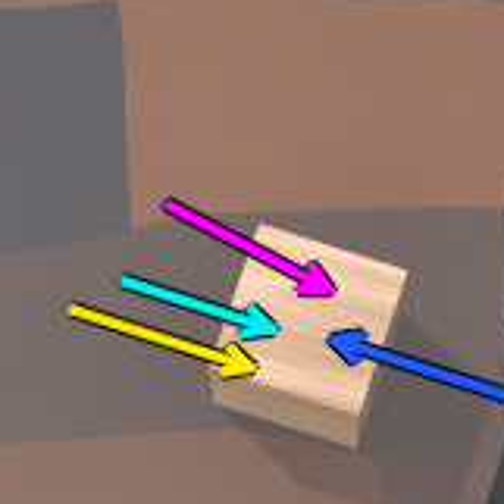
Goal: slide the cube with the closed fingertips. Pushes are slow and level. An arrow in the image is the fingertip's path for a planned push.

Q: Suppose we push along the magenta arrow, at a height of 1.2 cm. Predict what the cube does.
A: It slides, and turns clockwise by about 35° (seen from above).
